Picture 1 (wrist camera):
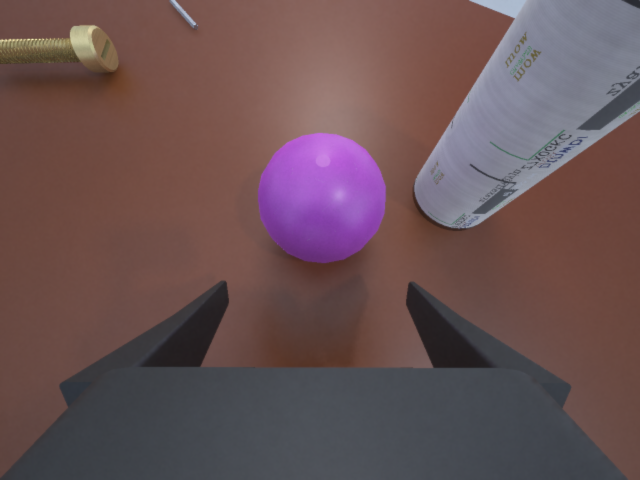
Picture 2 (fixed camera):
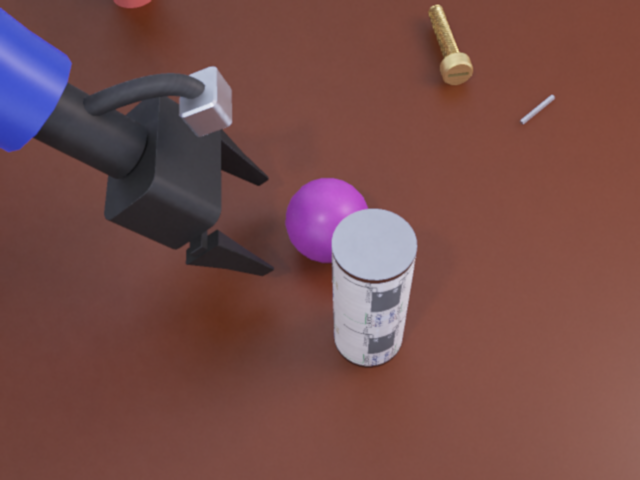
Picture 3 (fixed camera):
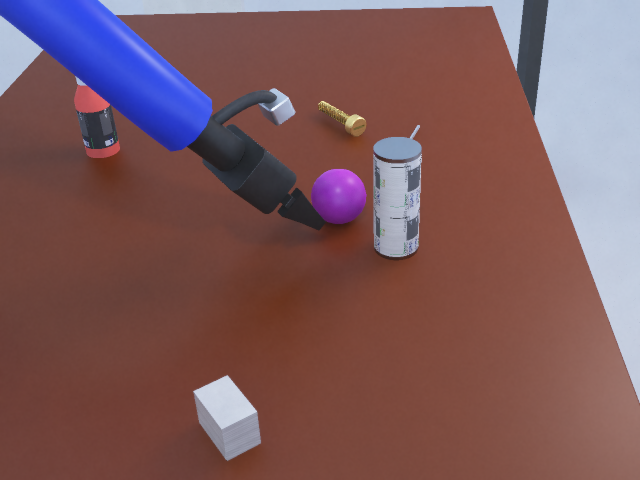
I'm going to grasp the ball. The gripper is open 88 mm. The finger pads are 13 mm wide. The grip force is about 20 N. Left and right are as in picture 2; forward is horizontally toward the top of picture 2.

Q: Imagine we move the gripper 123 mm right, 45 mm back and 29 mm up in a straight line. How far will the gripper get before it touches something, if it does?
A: About 39 mm
